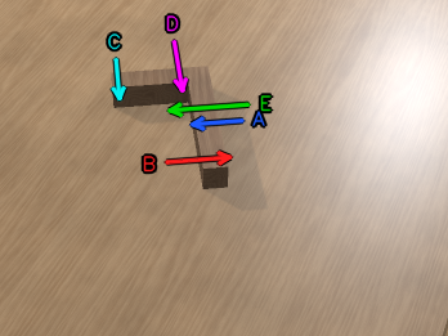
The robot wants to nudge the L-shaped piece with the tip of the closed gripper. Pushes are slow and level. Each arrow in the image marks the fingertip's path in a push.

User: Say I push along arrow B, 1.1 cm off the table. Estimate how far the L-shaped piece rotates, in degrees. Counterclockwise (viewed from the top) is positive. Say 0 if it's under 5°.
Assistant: 21
